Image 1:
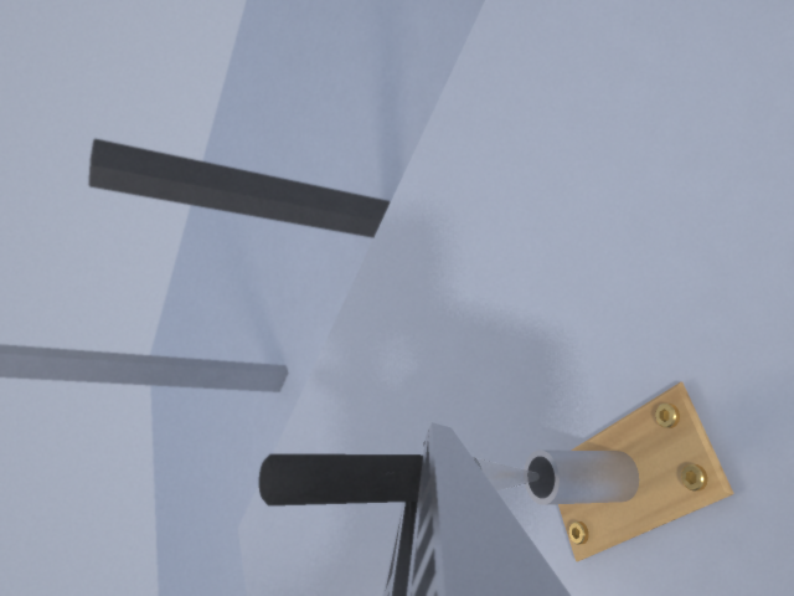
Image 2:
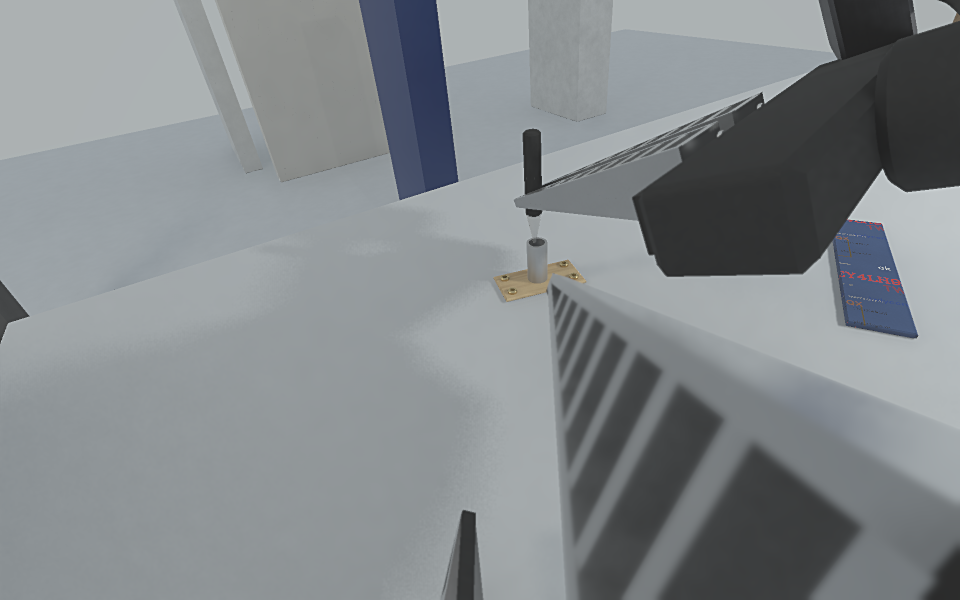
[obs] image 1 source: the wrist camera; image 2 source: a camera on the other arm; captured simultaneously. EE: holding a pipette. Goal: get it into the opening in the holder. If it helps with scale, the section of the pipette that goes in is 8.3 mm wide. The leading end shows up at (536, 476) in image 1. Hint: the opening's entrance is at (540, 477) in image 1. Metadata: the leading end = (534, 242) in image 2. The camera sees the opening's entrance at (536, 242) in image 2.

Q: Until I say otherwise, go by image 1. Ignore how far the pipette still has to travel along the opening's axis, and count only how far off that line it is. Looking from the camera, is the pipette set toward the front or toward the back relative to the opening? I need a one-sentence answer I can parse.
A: It is set toward the back.
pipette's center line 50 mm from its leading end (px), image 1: (325, 478)
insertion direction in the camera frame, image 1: [0.87, 0.12, 0.47]
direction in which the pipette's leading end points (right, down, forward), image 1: [0.87, 0.12, 0.47]
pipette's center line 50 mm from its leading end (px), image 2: (532, 154)
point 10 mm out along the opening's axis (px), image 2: (536, 226)
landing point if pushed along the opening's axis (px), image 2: (534, 242)
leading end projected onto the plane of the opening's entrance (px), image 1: (537, 476)
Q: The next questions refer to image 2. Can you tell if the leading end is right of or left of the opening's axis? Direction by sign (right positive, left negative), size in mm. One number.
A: -1.2
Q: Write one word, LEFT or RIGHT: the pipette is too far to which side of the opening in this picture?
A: LEFT
